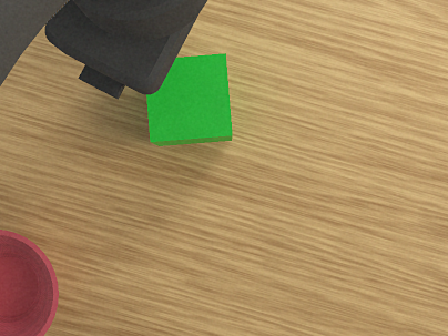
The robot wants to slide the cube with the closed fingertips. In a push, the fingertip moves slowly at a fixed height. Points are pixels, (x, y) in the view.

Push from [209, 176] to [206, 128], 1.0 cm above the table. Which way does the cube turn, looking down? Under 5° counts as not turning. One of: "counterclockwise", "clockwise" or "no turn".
counterclockwise
